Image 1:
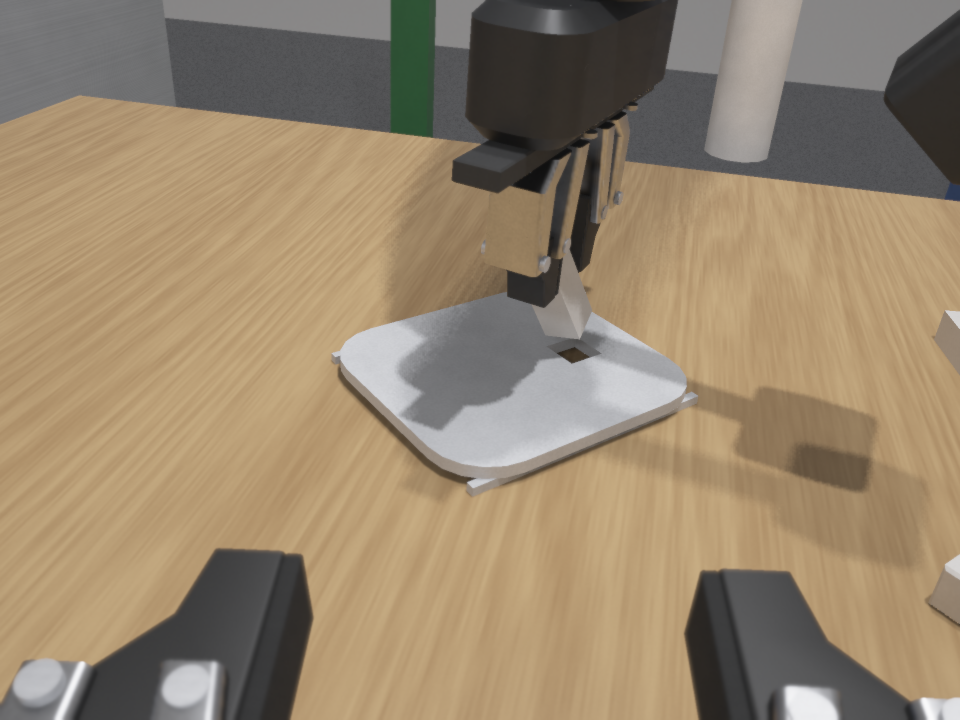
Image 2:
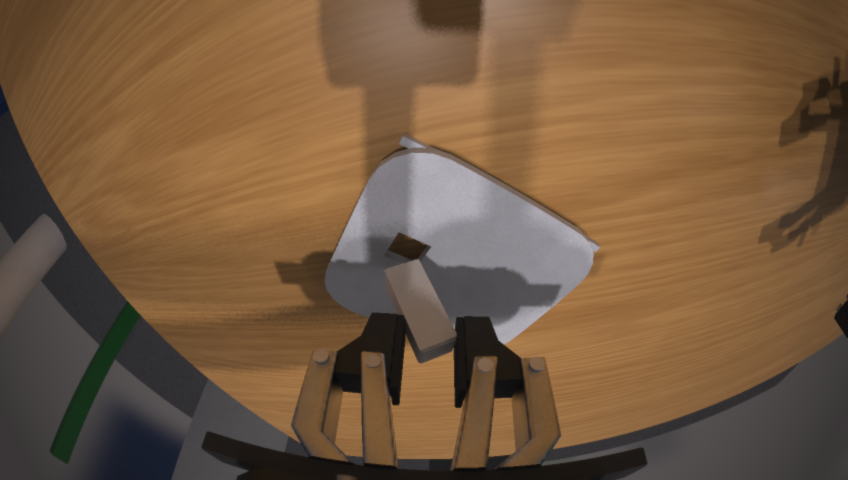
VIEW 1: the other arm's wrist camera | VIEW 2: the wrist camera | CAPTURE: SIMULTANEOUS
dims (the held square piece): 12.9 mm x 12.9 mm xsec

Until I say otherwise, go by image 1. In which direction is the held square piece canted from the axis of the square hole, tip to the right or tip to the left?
right

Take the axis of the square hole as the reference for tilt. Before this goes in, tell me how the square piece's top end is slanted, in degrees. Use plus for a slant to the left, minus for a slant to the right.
+20°

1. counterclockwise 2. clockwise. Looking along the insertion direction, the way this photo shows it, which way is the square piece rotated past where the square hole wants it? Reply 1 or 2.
1

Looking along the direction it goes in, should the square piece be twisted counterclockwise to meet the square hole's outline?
No.

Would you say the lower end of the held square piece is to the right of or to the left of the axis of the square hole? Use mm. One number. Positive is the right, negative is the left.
-2.6

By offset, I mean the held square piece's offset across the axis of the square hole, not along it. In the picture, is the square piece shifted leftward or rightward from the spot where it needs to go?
It's shifted leftward.

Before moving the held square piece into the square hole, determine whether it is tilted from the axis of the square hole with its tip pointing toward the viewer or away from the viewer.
away

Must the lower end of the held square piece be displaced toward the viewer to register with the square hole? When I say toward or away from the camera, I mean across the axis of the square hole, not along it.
yes

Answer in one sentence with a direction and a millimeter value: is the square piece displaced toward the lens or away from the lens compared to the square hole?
It is displaced 2.5 mm away from the lens.
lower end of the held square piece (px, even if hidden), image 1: (569, 324)
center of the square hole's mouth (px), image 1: (574, 349)
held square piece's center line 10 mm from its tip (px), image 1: (561, 305)
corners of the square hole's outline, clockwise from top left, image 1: (546, 346), (576, 336), (601, 353), (571, 363)
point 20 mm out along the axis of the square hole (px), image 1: (580, 298)
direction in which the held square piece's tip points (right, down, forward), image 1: [0.34, 0.61, 0.72]
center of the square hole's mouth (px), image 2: (407, 251)
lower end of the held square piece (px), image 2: (401, 272)
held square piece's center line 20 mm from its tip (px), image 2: (422, 318)
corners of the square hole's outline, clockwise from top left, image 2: (398, 232), (431, 246), (415, 269), (383, 255)
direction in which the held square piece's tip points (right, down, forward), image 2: [-0.39, -0.73, 0.56]
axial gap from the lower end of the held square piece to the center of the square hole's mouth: 8.3 mm
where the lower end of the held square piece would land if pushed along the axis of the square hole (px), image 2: (403, 257)
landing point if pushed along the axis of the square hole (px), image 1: (567, 345)

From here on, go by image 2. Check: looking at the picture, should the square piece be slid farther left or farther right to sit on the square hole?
Farther right

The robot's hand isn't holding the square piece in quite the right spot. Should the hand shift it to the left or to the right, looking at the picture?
It should shift it to the right.
